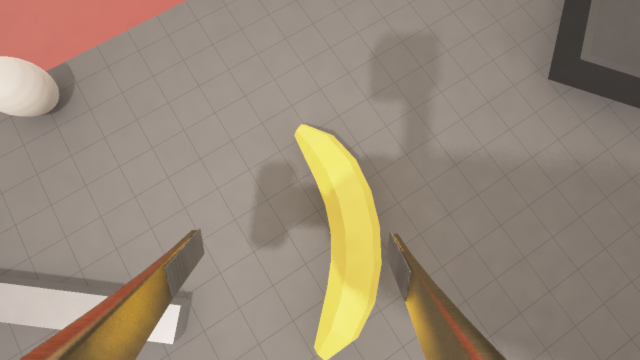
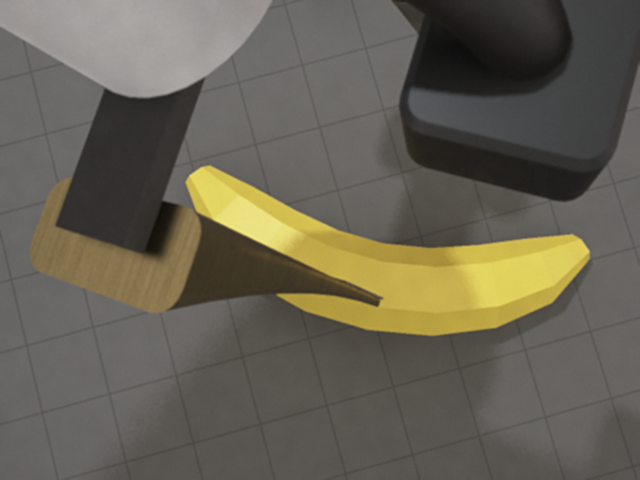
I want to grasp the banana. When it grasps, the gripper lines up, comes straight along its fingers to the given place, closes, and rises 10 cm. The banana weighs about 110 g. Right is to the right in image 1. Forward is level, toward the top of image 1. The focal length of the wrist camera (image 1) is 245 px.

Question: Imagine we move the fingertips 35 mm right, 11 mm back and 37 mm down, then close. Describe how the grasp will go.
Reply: The fingers miss it, and close on air.

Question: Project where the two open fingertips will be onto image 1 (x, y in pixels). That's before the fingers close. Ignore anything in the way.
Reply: (284, 254) and (426, 256)

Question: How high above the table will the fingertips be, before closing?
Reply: 37 mm

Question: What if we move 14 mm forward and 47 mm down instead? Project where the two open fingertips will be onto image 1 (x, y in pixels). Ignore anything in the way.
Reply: (236, 214) and (367, 216)

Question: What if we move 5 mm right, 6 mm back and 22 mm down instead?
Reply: (228, 248) and (386, 251)
